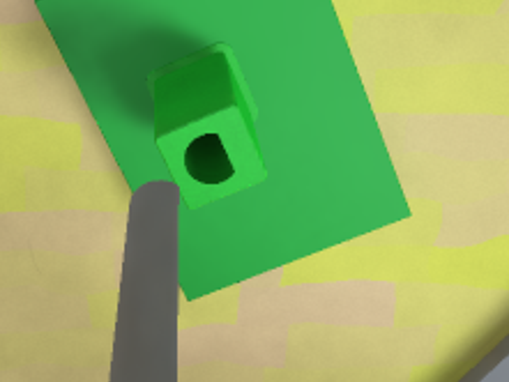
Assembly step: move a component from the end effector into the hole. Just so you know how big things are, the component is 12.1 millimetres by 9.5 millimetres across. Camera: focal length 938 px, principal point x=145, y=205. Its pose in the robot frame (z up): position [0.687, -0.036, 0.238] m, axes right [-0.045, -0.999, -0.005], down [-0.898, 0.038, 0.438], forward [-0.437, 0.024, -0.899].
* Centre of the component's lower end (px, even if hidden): x=160, y=206
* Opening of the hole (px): x=211, y=159
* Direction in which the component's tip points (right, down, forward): [0.04, -0.45, 0.89]
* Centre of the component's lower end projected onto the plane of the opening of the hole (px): x=159, y=154
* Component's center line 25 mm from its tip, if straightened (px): x=161, y=270

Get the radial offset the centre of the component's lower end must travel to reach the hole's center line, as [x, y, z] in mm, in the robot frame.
[-1.7, -11.6, 0.0]

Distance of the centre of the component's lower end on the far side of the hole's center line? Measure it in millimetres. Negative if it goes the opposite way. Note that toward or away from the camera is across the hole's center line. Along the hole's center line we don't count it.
-2.2

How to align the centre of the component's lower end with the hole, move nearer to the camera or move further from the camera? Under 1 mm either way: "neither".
Further

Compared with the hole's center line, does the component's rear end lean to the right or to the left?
Left

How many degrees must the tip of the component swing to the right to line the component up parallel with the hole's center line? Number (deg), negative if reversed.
-2

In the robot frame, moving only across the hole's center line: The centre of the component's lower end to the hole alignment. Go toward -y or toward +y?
-y

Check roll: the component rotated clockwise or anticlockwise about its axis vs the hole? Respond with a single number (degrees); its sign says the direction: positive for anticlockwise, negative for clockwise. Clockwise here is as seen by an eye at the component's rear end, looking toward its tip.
-27

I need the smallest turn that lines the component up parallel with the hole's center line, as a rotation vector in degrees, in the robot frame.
[2, 1, 0]

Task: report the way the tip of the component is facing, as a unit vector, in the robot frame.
[0.01, -0.03, -1.00]
